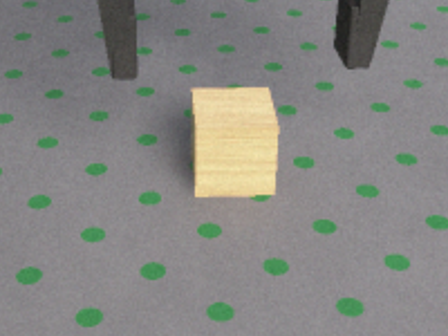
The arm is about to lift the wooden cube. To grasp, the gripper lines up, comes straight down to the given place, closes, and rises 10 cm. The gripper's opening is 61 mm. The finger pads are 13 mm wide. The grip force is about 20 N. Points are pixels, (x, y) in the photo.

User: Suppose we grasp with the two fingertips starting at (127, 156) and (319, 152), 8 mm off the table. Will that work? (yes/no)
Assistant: yes
